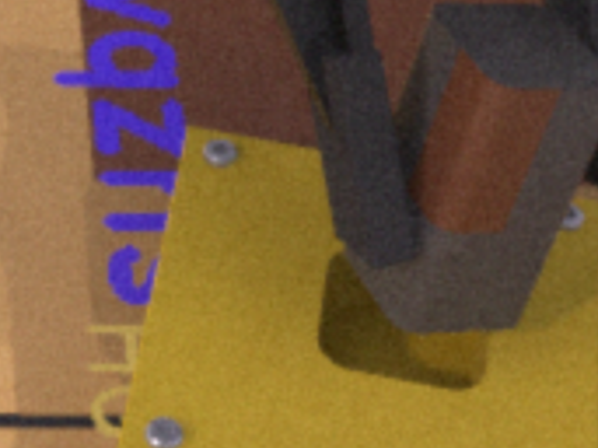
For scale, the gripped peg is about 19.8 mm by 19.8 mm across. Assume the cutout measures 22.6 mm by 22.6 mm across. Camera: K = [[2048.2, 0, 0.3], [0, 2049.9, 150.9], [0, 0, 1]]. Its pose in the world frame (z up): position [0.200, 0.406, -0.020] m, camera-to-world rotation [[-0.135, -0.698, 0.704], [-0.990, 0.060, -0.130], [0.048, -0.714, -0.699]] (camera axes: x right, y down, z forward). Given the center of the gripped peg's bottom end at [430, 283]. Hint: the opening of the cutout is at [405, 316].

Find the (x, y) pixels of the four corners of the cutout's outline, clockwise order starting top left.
[330, 242], [492, 272], [485, 396], [313, 363]
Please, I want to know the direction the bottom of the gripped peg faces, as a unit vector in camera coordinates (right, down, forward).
[-0.20, 0.81, 0.55]
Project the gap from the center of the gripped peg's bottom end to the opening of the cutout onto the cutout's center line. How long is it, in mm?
5 mm
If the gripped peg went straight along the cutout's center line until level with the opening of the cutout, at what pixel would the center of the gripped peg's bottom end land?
[423, 307]
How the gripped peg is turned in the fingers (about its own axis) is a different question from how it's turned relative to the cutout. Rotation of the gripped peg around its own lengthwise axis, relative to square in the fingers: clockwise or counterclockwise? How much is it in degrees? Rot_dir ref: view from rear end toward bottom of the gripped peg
counterclockwise, 3°
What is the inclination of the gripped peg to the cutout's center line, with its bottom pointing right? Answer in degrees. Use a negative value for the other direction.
-5
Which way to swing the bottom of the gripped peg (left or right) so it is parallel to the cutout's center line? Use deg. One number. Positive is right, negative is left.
+5
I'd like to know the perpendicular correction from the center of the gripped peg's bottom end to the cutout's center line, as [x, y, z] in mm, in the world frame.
[-1.4, 3.1, 0.0]
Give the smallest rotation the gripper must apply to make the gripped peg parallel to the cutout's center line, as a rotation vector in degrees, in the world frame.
[-10, -9, 0]
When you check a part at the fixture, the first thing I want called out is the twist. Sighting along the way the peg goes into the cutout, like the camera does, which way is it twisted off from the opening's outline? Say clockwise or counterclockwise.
counterclockwise
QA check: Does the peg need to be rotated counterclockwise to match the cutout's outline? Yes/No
No
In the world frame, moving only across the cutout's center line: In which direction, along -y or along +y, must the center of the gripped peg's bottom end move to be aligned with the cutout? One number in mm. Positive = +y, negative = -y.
+3
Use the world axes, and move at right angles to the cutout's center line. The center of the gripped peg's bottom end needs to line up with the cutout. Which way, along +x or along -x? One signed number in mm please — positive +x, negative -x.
-1
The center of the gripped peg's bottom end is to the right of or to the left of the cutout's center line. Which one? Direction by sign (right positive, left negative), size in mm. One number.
+2
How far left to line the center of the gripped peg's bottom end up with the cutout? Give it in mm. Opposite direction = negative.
+2
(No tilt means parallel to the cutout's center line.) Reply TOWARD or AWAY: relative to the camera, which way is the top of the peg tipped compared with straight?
AWAY
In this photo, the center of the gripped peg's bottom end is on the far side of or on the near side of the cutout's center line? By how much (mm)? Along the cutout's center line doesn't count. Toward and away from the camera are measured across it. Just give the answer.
far side, 3 mm
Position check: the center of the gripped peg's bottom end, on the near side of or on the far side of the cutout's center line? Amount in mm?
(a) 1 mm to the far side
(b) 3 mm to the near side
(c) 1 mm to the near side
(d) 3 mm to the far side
d
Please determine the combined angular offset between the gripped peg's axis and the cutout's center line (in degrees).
14°
